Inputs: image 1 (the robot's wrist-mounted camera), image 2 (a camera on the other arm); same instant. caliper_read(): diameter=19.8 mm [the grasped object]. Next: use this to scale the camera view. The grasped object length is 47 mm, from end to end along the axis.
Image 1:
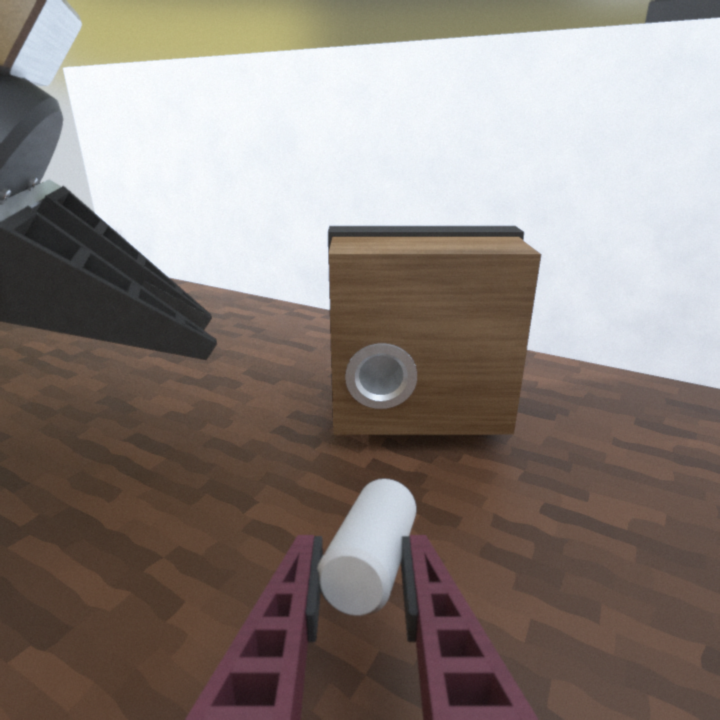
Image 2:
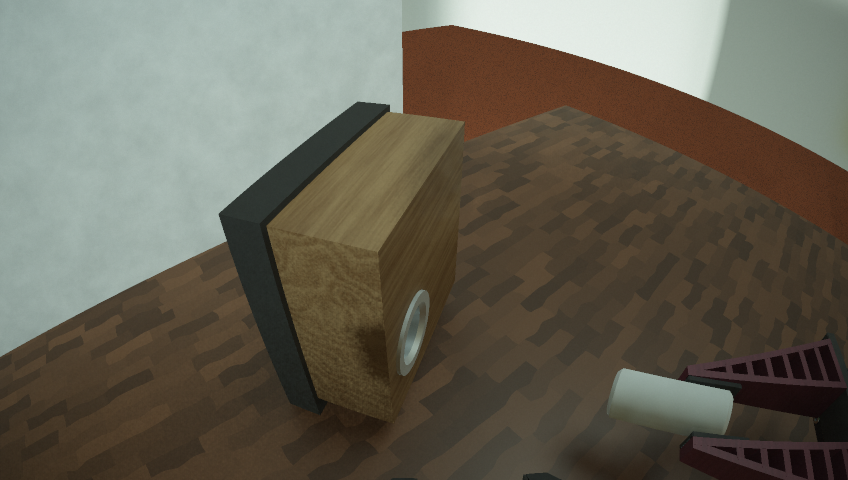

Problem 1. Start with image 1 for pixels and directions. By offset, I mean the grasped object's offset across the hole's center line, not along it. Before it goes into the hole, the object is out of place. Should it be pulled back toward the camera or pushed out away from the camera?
Pulled back
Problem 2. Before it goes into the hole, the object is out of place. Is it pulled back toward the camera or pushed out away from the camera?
Pushed out
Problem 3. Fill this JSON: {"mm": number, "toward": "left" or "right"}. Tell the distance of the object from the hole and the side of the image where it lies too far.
{"mm": 1.0, "toward": "left"}
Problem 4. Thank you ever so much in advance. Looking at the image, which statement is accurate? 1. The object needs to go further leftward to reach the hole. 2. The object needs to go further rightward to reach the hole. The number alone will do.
2
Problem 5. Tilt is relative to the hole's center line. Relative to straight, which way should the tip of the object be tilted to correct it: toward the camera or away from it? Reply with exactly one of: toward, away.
toward
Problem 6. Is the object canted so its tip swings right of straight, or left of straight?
Right
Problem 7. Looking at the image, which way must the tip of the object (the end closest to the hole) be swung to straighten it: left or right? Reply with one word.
left
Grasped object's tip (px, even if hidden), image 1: [387, 504]
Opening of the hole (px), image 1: [381, 377]
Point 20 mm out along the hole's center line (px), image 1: [382, 398]
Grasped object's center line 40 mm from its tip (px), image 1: [358, 570]
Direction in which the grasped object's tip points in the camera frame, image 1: [0.25, -0.18, 0.95]
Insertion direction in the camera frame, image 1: [0.00, -0.43, 0.90]
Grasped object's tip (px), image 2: [612, 391]
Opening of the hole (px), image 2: [415, 333]
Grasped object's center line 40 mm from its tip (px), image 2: [710, 414]
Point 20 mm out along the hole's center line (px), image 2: [466, 346]
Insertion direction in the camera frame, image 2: [-0.95, -0.20, 0.25]
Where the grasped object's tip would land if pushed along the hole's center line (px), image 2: [415, 346]
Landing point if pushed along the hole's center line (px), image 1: [380, 392]
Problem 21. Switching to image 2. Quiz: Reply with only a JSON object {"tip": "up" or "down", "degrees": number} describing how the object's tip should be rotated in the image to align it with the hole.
{"tip": "down", "degrees": 3}
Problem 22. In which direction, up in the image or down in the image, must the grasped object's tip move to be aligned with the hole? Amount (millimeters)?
Up, 5.0 mm
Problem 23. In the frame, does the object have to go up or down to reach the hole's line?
It has to go up in the frame.
